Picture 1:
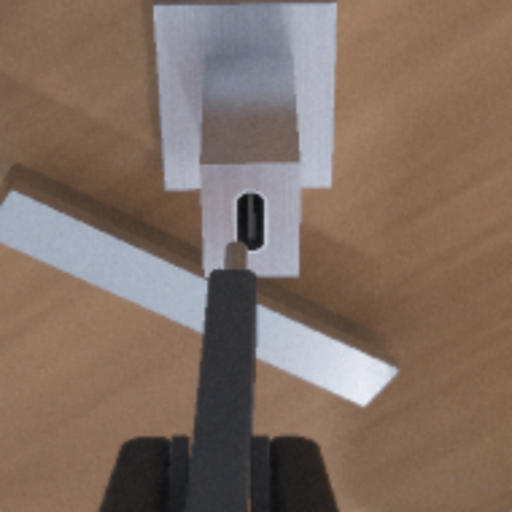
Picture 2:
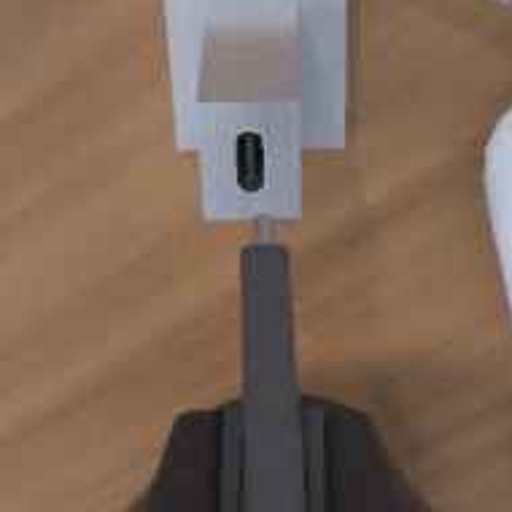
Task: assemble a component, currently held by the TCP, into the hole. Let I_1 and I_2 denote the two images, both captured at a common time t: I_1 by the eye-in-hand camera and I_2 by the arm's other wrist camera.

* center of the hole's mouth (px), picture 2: (250, 162)
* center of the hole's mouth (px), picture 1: (250, 221)
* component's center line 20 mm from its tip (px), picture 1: (226, 406)
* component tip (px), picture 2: (263, 240)
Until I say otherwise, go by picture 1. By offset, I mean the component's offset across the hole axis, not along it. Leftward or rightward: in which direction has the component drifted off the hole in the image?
Leftward
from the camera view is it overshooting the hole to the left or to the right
to the left
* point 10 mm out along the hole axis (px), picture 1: (251, 279)
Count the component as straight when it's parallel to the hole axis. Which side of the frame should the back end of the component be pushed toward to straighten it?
Right
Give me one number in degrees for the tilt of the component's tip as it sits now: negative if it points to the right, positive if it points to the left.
-3°
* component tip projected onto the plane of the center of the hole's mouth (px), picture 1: (236, 206)
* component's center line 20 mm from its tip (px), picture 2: (268, 382)
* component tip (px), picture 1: (236, 268)
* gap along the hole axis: 0.0108 m
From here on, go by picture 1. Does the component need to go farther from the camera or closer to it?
Farther from the camera, by 2.4 mm.
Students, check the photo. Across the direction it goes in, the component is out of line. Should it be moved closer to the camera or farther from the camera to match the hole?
Farther
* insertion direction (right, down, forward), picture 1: [-0.01, -0.54, 0.84]
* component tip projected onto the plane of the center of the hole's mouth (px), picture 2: (265, 178)
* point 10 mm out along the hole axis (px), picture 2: (247, 219)
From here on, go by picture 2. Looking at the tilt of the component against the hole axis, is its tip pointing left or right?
left
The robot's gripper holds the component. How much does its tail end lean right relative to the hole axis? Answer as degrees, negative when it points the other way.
3
